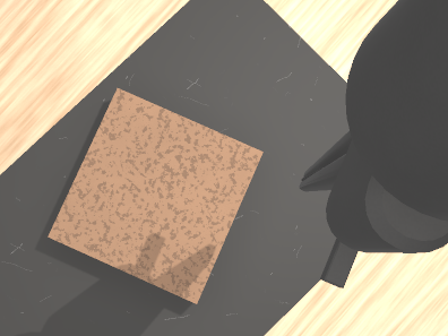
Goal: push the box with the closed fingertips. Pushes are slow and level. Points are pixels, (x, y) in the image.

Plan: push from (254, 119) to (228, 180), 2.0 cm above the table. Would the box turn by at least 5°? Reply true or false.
true
